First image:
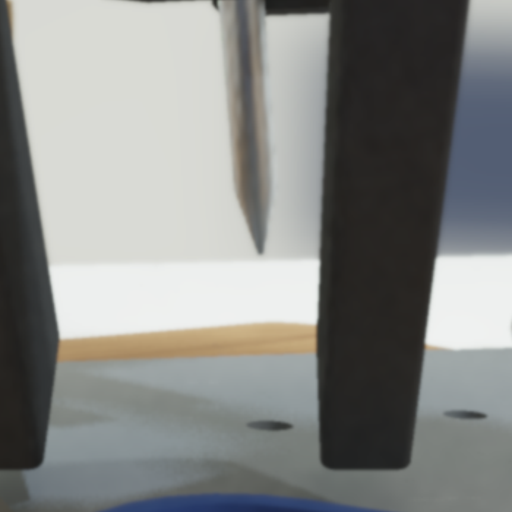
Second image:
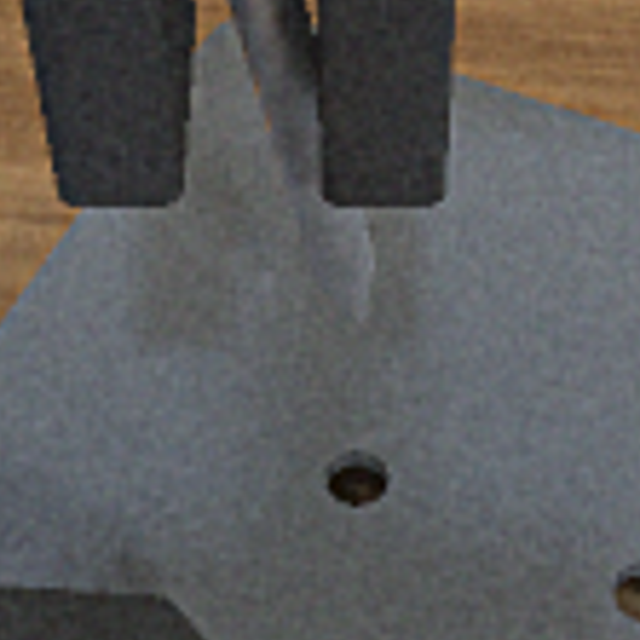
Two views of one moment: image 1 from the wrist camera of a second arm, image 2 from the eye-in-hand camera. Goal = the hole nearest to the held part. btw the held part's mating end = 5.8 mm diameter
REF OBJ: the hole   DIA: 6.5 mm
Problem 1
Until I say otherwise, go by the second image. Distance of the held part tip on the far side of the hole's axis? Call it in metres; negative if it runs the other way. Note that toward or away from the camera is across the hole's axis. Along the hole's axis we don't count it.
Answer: 0.003
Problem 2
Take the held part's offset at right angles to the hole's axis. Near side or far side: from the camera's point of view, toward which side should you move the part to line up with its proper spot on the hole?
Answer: Near side
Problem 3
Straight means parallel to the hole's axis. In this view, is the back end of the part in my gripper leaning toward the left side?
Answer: Yes
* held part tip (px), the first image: (260, 254)
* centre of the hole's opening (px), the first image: (269, 425)
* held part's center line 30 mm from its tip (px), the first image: (242, 19)
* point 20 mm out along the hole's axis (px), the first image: (275, 277)
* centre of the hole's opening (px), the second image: (356, 478)
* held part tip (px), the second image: (359, 321)
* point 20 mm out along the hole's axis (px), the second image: (356, 364)
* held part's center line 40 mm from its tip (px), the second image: (272, 17)
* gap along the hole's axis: 0.023 m
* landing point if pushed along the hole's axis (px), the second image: (359, 452)
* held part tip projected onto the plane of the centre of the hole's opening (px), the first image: (255, 421)
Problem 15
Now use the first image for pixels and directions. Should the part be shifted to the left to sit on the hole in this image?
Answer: No
